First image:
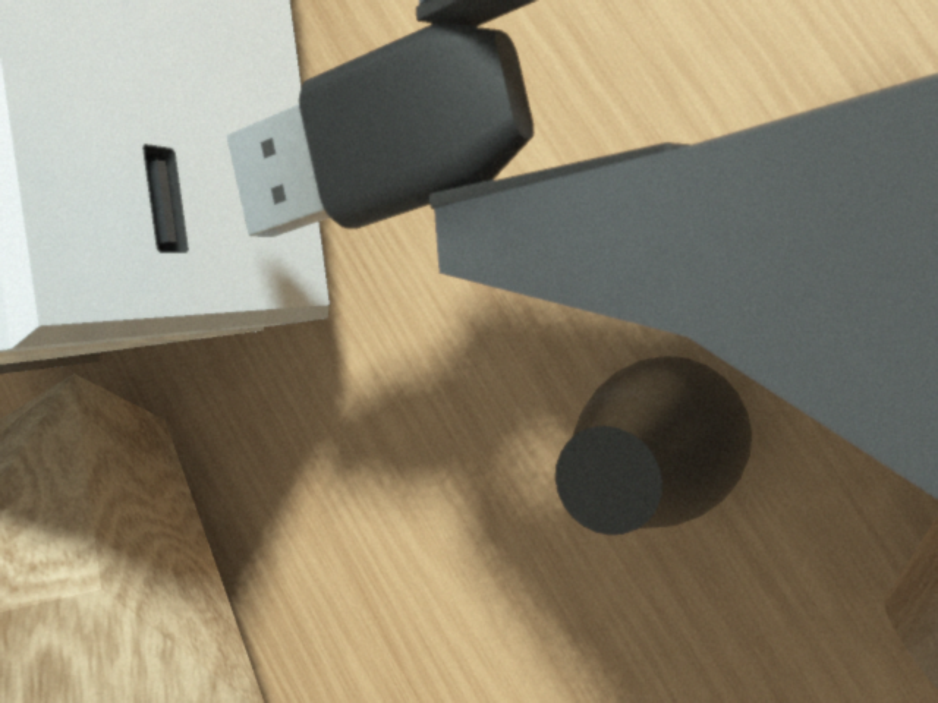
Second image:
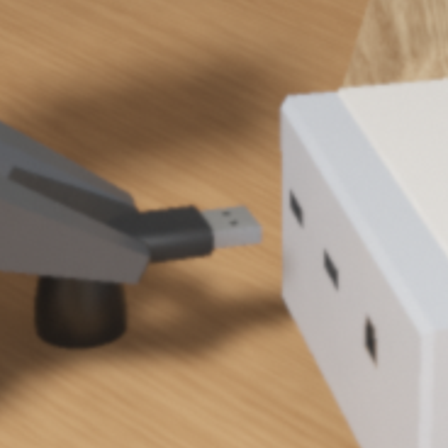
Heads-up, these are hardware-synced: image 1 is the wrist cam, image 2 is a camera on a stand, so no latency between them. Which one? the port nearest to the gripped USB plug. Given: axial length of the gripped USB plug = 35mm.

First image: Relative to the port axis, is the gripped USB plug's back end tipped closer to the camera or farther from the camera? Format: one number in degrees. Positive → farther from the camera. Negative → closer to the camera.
-1
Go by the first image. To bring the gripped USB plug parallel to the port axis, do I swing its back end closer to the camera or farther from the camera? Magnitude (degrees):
farther, 1°
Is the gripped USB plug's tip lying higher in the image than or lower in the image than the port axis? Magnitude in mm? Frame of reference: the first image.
lower, 0.7 mm
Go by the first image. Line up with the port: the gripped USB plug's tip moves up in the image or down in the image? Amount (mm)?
up, 0.7 mm
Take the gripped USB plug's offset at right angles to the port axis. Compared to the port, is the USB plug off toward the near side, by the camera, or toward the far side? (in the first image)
Toward the far side, 2.9 mm.
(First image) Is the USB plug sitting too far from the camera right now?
Yes
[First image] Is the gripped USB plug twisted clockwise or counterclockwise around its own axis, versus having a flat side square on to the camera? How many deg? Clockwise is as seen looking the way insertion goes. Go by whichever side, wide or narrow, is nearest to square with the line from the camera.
clockwise, 18°
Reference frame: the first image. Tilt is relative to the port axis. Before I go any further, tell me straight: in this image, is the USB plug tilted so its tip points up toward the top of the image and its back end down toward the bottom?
No
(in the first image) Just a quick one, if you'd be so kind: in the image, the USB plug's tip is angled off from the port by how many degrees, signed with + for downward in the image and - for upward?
+7°
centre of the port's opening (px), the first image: (166, 199)
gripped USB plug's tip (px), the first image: (249, 187)
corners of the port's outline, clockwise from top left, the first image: (141, 142), (175, 148), (189, 253), (156, 253)
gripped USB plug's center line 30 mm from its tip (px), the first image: (470, 102)
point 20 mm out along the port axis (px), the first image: (303, 168)
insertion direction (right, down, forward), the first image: [-0.90, 0.10, 0.43]
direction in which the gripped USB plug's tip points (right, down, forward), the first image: [-0.86, 0.20, 0.47]
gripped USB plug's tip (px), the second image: (253, 224)
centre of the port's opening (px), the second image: (295, 208)
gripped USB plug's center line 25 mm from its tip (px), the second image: (147, 237)
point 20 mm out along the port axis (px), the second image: (210, 217)
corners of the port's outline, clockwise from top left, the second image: (289, 186), (302, 209), (302, 230), (289, 206)
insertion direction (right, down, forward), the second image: [0.94, -0.11, 0.33]
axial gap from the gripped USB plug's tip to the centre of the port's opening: 10.0 mm
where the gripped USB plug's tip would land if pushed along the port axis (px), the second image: (295, 219)
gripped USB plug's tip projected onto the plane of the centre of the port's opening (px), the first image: (184, 201)
